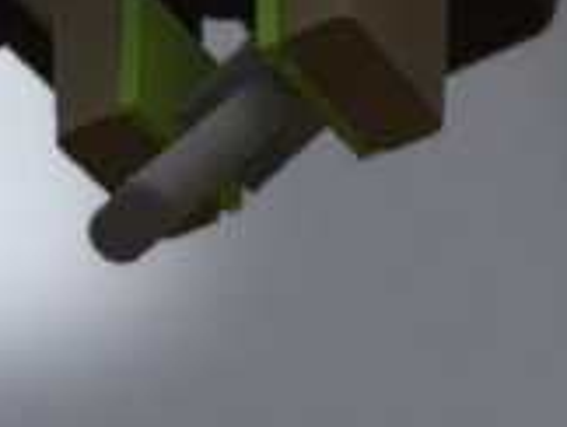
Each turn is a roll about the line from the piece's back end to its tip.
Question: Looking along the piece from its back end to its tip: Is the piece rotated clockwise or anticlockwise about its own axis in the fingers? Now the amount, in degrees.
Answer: clockwise, 19 degrees
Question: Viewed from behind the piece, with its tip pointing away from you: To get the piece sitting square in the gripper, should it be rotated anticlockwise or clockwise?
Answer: anticlockwise
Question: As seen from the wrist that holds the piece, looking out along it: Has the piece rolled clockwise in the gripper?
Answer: yes
